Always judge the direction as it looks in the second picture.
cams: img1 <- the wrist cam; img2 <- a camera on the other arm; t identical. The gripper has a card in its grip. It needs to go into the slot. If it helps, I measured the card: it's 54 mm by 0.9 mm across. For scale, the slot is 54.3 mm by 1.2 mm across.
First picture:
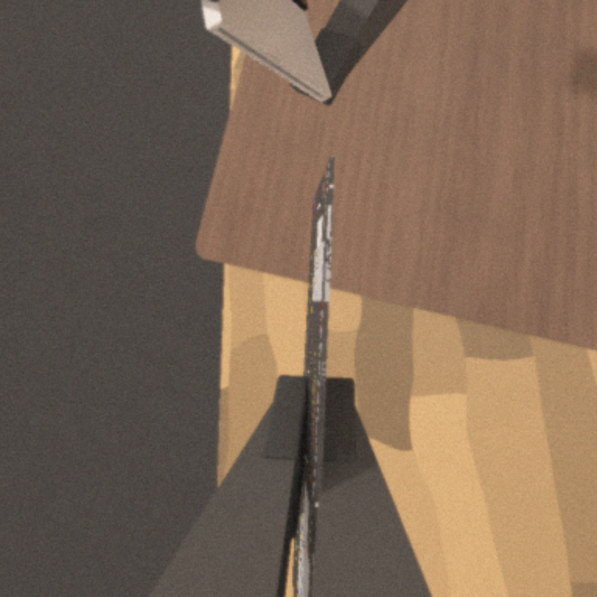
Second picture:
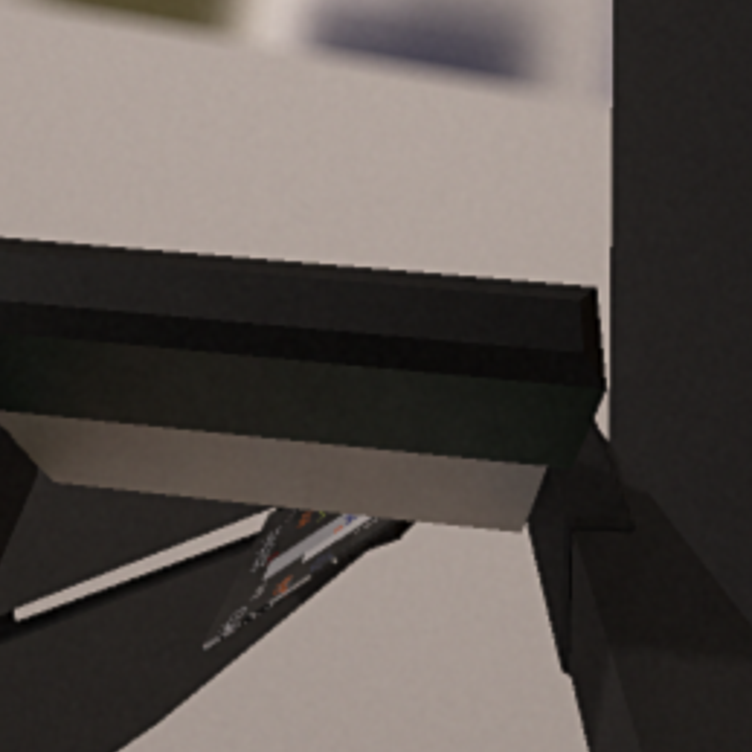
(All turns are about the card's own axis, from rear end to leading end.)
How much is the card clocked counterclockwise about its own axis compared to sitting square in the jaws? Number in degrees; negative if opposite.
6.9
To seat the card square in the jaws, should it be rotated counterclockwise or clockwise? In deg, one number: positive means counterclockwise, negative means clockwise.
-6.9
